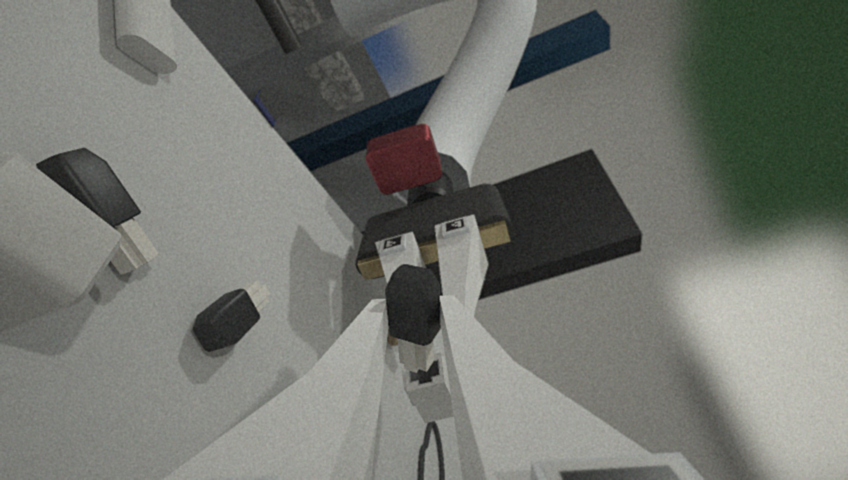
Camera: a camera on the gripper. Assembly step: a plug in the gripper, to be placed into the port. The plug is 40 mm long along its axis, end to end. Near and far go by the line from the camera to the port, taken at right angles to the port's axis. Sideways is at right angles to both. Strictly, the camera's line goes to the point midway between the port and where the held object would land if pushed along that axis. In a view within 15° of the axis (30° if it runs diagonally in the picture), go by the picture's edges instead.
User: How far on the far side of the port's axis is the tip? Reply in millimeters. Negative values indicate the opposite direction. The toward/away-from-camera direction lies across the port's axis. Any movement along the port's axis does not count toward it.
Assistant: -2.7

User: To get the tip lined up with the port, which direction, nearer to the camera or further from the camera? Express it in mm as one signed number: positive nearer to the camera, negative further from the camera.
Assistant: -2.7

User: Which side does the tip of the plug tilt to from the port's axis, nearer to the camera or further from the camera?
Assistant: Nearer

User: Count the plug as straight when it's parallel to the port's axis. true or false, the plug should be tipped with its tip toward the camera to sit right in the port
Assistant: false

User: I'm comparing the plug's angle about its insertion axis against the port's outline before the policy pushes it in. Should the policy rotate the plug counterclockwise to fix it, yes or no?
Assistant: Yes.

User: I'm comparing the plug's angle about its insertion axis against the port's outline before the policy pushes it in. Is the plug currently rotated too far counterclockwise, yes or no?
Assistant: No.

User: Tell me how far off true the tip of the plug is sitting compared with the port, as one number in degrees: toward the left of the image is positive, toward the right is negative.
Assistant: 17.3°

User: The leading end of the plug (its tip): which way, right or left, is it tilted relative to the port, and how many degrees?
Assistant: Left, 17.3°

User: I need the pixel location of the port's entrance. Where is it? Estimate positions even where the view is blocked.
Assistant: [424, 371]

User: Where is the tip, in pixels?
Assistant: [416, 361]

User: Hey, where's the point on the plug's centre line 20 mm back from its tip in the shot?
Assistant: [414, 320]

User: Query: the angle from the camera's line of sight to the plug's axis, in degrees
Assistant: 46.4

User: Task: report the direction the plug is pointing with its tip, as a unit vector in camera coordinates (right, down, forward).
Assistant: [0.04, 0.88, 0.47]

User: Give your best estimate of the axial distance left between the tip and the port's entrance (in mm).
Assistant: 10.2

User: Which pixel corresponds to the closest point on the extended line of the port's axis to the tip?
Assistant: [416, 355]

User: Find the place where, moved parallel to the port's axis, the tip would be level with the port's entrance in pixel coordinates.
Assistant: [424, 377]
